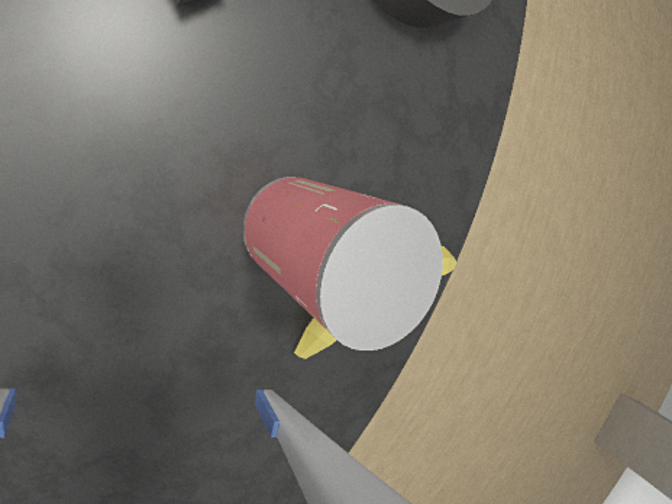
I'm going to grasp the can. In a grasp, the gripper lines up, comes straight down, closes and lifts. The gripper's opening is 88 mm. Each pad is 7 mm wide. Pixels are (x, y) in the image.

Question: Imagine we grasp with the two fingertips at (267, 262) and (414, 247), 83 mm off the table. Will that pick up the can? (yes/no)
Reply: yes
